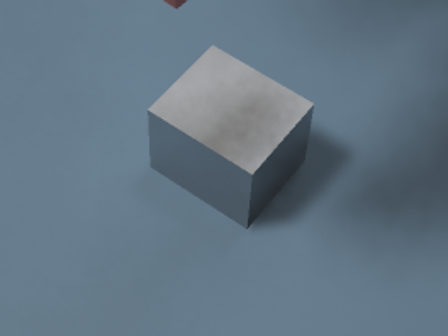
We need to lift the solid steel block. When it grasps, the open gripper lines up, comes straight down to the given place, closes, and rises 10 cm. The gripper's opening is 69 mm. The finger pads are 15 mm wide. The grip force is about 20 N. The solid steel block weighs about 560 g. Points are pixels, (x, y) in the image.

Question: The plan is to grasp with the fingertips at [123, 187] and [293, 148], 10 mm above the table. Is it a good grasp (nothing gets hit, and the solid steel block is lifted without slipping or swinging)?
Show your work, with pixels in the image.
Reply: Way in: a finger hits the solid steel block at [294, 93].
Answer: No
